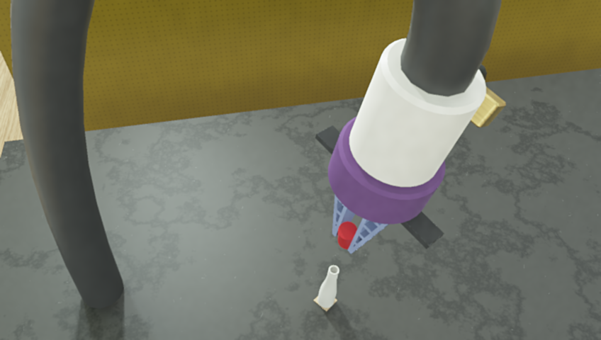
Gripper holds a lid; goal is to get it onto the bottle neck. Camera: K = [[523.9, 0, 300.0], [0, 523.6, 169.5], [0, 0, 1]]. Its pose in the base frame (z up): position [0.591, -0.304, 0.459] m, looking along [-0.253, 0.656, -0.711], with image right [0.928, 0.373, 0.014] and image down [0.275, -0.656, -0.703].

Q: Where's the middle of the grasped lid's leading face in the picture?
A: (346, 240)
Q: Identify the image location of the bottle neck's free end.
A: (334, 269)
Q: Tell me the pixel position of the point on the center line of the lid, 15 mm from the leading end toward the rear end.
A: (347, 235)
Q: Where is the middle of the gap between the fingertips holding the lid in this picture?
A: (347, 239)
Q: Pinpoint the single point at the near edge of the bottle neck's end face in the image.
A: (332, 274)
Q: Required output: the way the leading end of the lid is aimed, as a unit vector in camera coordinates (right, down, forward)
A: [0.06, 0.43, 0.90]
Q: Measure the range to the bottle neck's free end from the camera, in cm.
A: 54.8 cm
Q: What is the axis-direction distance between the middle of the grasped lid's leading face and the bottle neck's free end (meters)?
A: 0.0586
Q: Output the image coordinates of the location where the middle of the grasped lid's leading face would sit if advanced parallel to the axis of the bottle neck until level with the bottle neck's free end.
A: (338, 271)
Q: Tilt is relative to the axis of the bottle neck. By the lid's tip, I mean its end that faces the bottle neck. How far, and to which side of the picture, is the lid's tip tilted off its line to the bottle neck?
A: 4° to the right
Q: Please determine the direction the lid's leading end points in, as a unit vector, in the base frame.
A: [-0.06, 0.33, -0.94]
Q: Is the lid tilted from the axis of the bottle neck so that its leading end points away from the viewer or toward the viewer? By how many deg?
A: 17 deg away
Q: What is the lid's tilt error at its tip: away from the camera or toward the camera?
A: The tip is off by 17° away from the camera.
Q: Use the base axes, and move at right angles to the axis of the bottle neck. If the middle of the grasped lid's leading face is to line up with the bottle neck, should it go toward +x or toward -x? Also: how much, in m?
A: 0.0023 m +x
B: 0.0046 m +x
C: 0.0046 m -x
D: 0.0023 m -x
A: C
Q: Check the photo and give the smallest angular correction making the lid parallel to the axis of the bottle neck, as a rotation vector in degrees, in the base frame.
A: [-17, 2, 2]
